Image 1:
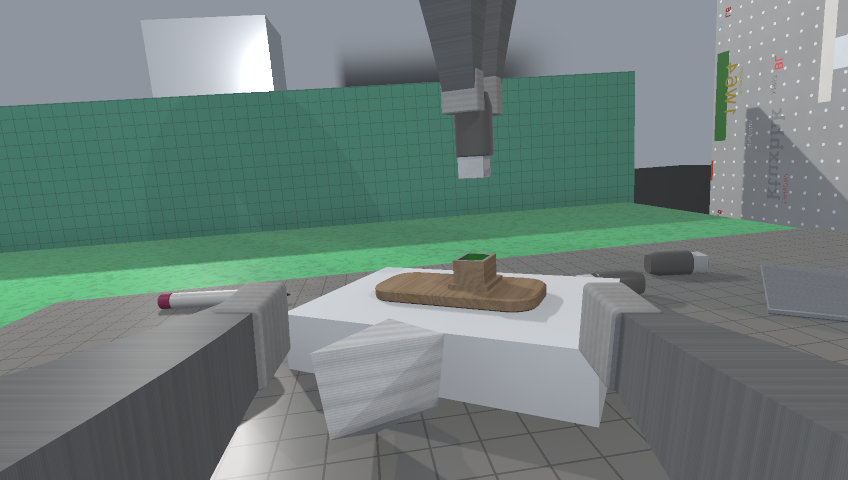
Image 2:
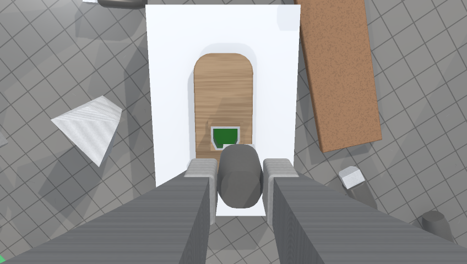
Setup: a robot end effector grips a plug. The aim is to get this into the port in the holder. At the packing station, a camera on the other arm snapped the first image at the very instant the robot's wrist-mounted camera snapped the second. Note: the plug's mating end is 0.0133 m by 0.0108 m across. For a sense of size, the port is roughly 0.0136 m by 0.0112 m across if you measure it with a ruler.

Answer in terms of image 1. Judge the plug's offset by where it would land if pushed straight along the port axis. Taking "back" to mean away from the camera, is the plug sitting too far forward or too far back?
too far back
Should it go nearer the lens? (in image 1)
Yes
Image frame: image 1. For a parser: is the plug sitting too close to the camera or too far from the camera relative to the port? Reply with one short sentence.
It is too far from the camera.
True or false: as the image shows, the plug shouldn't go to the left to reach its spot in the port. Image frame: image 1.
False
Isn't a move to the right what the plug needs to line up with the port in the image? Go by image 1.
No
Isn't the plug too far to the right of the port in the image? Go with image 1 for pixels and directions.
Yes
